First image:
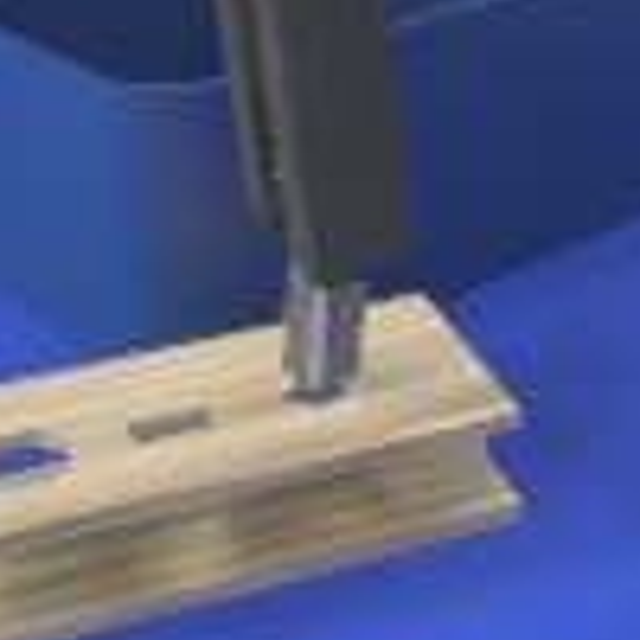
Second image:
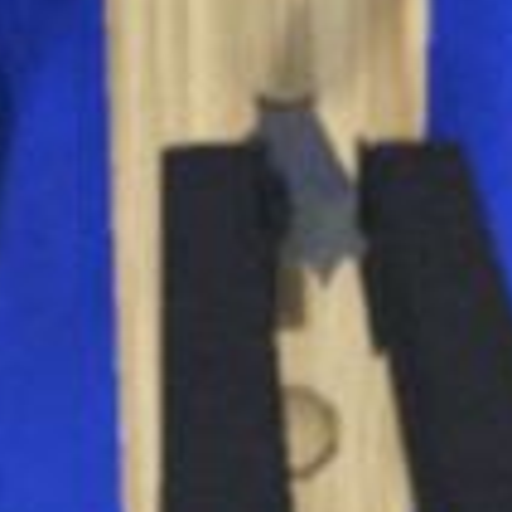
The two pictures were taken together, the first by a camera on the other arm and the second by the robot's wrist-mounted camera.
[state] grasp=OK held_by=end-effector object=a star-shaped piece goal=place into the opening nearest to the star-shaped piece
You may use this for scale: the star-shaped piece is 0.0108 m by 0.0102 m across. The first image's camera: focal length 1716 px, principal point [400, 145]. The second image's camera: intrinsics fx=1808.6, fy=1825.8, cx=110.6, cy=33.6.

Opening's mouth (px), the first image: [319, 390]
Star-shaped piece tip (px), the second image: [283, 138]
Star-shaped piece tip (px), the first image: [320, 367]
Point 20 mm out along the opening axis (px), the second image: [300, 204]
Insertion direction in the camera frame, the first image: [0.05, 0.92, 0.38]
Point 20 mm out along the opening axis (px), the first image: [310, 263]
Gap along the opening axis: 3.2 mm
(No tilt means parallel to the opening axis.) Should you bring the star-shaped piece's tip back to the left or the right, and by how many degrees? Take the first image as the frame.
The right, 7°
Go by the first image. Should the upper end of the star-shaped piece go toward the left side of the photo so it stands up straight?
Yes
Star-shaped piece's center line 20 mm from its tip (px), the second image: [306, 191]
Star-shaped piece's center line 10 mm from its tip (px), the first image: [325, 304]
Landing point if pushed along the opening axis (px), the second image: [280, 127]
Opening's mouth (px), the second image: [285, 131]
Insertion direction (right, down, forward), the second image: [0.01, -0.35, 0.94]
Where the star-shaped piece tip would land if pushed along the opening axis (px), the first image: [322, 387]
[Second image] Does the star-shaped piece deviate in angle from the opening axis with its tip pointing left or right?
Left
